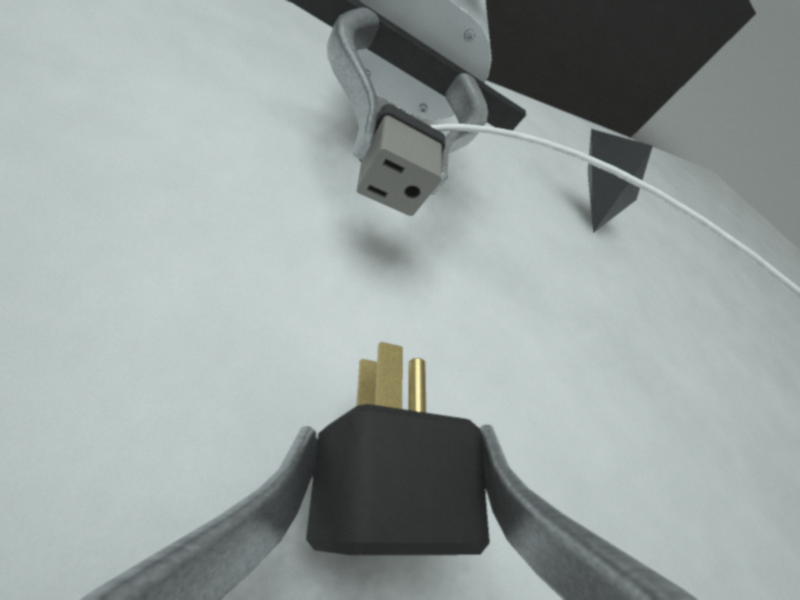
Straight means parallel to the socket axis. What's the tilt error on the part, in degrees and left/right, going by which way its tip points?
2° left

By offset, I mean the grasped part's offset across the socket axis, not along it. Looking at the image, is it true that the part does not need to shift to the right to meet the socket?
Yes

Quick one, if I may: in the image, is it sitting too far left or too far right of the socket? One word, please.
right

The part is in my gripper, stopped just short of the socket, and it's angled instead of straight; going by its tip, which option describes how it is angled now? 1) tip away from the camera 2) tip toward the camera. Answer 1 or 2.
2

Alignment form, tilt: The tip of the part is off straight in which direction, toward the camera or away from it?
The tip is off straight by 4° toward the camera.

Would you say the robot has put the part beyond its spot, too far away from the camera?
Yes
